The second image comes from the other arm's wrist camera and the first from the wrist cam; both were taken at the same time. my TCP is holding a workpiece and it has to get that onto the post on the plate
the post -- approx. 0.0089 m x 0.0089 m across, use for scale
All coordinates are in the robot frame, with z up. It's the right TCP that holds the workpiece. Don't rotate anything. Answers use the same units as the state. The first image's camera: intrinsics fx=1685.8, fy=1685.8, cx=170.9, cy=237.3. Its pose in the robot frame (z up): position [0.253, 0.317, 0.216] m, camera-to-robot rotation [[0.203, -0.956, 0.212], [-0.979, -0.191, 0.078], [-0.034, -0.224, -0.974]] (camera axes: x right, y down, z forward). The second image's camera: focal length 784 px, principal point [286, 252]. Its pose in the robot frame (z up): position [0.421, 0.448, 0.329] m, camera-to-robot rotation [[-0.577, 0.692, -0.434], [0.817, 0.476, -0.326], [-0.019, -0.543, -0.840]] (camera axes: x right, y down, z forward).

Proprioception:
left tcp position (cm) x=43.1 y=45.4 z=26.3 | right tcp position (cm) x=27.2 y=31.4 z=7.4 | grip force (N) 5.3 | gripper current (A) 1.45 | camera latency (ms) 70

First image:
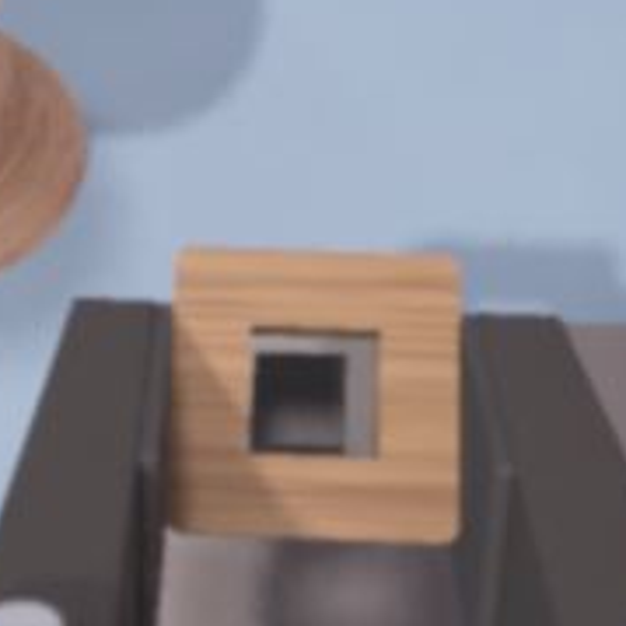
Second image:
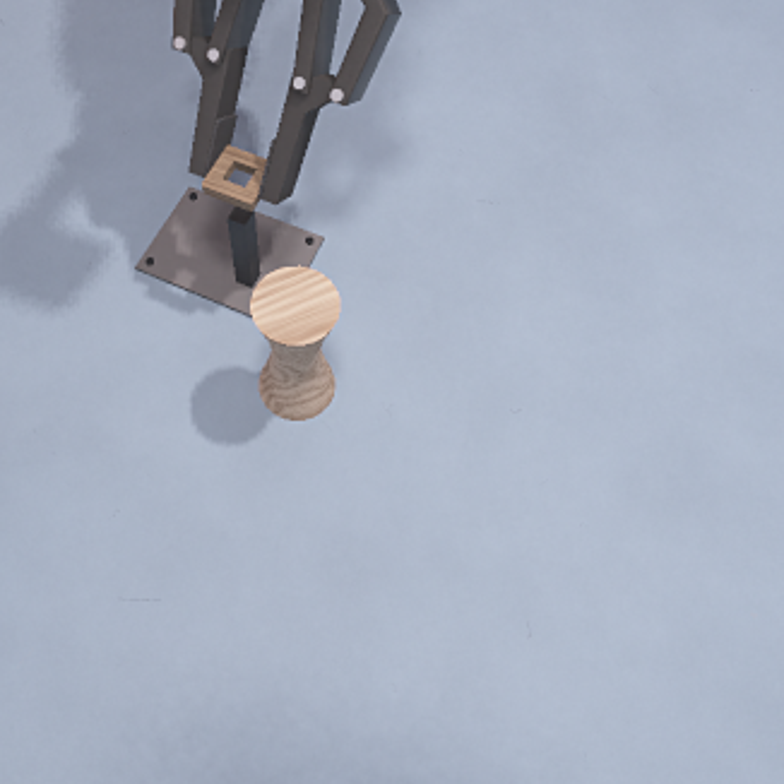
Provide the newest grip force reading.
5.3 N
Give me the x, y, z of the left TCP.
x=43.1 y=45.4 z=26.3
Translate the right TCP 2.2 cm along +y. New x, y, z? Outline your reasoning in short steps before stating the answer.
Now at x=27.2 y=31.4 z=7.4
Move by x=0.0 y=2.2 z=0.0
x: 27.2 + 0.0 = 27.2
y: 31.4 + 2.2 = 33.6
z: 7.4 + 0.0 = 7.4
=> x=27.2 y=33.6 z=7.4
